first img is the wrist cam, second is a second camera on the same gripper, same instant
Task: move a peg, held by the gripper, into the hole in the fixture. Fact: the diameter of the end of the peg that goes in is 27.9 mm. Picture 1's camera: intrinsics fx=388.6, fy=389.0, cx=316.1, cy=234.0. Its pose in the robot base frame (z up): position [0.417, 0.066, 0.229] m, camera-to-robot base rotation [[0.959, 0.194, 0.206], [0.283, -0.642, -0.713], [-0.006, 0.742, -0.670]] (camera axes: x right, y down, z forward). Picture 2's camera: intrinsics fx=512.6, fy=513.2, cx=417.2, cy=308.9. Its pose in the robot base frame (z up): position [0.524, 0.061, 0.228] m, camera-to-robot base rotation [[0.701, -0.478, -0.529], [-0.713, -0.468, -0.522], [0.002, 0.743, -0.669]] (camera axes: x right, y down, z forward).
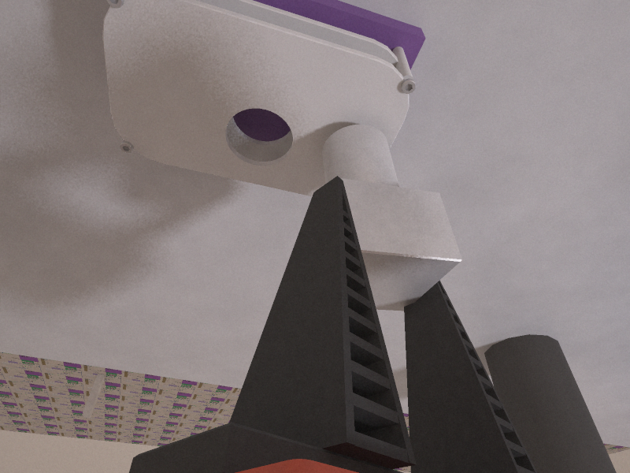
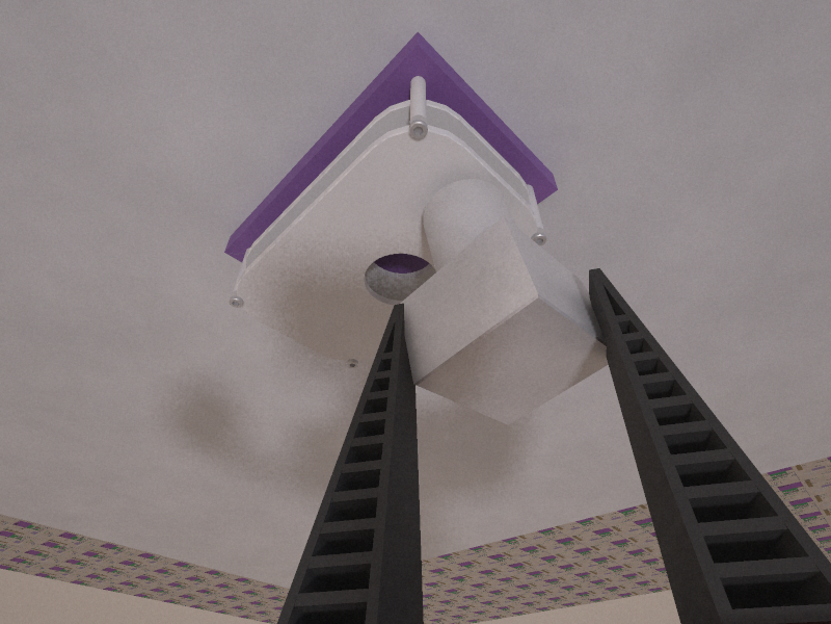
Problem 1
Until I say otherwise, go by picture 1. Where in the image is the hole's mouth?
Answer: (259, 138)
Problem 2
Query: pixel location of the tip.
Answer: (354, 150)
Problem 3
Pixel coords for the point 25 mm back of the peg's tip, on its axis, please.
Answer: (363, 195)
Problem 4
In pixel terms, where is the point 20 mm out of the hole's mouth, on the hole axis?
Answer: (254, 168)
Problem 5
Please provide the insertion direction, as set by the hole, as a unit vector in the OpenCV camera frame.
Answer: [0.01, -0.74, 0.67]
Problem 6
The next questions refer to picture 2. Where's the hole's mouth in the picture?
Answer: (401, 281)
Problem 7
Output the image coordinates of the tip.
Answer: (464, 215)
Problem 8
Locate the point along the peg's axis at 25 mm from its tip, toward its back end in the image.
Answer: (482, 266)
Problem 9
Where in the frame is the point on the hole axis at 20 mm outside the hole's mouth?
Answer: (400, 320)
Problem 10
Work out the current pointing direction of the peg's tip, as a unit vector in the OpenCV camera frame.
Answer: [-0.16, -0.72, 0.67]
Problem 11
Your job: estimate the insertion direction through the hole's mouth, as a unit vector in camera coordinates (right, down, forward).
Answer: [0.00, -0.74, 0.67]
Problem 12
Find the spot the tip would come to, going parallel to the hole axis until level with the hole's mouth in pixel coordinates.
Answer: (463, 208)
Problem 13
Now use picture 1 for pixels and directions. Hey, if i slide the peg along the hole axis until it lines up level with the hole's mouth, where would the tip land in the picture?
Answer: (354, 145)
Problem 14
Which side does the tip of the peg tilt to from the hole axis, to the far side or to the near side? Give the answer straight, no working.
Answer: Near side
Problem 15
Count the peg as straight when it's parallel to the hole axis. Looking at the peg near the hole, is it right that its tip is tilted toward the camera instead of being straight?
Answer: Yes
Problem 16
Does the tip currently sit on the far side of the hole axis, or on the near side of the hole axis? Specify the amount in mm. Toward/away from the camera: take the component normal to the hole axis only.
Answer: 1.1 mm to the far side
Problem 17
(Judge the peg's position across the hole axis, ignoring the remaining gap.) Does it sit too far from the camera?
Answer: Yes.
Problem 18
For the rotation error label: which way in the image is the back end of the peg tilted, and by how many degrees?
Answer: Right, 5°
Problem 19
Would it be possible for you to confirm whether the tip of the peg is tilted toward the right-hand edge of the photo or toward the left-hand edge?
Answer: It is tilted toward the left-hand edge.
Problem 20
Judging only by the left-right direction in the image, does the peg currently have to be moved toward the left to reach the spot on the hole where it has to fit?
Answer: Yes
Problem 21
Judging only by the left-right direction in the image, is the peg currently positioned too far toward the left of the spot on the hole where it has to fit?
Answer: No
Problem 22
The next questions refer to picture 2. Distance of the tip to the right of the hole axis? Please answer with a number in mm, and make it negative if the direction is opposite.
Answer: 23.2
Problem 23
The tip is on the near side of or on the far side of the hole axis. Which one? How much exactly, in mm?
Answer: 33.4 mm to the near side
